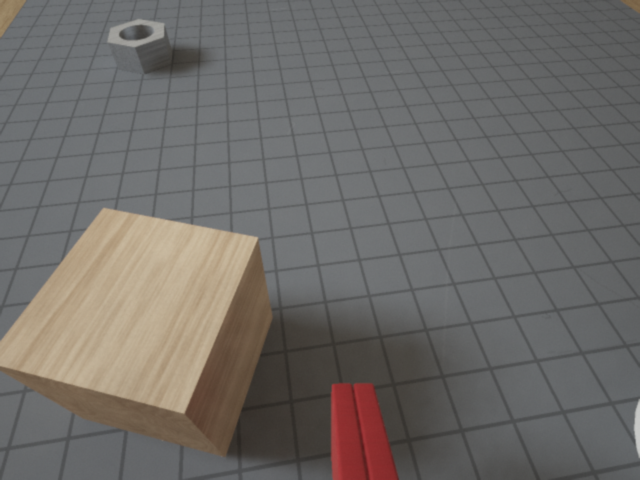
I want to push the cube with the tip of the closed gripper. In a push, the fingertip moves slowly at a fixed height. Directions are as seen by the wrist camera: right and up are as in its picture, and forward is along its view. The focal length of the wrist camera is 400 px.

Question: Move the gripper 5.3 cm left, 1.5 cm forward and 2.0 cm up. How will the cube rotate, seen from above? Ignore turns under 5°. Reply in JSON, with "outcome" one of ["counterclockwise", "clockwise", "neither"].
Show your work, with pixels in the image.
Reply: The push goes from (351, 417) to (177, 329).
In the image, it goes mostly left.
The center of mass is at (165, 333). Projected to the push's height, it's at (152, 315).
The push's line passes through the center of mass.
Pushing left, through the center of mass, slides it with almost no turn.
Answer: {"outcome": "neither"}
